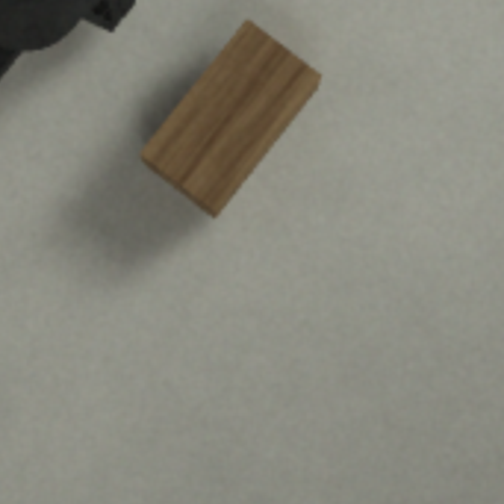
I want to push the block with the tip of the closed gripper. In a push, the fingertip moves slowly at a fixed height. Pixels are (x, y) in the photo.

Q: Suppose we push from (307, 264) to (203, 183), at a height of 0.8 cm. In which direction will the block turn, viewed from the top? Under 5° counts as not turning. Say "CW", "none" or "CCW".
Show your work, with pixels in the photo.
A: In the photo, it goes mostly left.
The center of mass is at (230, 120).
The push's line passes below the center of mass.
Pushing left, below the center of mass, turns it clockwise.
Answer: CW
